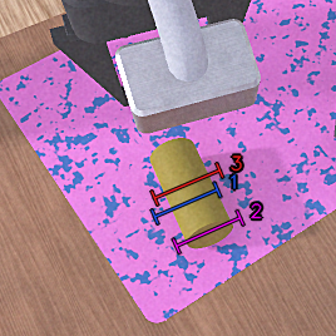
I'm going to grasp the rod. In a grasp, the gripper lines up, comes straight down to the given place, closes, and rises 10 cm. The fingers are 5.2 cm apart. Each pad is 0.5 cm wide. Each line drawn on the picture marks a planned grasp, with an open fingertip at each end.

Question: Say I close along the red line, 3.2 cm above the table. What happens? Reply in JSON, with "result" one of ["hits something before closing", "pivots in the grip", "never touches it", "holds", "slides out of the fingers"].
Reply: {"result": "slides out of the fingers"}
